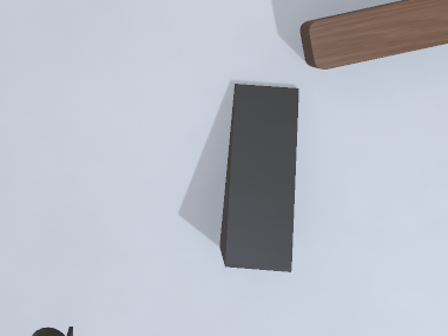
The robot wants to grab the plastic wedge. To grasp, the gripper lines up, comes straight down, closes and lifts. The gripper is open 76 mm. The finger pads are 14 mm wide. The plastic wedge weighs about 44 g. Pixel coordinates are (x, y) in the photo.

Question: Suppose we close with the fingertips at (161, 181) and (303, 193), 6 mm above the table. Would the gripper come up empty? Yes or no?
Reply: No
